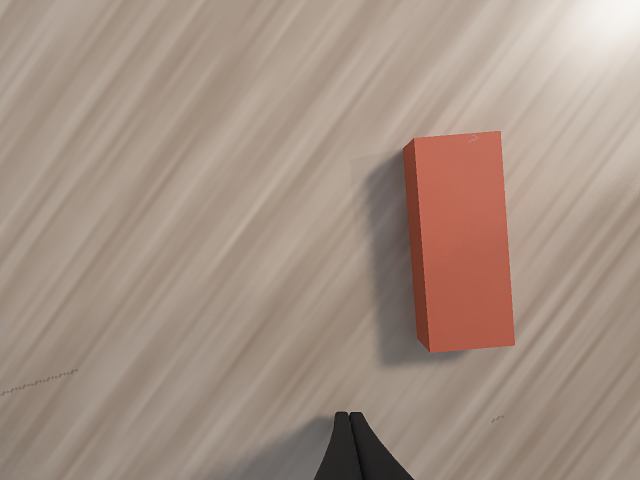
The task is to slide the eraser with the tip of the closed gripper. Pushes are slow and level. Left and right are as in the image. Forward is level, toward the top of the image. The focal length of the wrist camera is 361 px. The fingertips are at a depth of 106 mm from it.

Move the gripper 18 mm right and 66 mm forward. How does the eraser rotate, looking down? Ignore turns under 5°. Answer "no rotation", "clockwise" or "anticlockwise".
clockwise

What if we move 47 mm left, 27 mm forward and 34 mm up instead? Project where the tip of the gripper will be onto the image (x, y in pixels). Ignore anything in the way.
(123, 401)
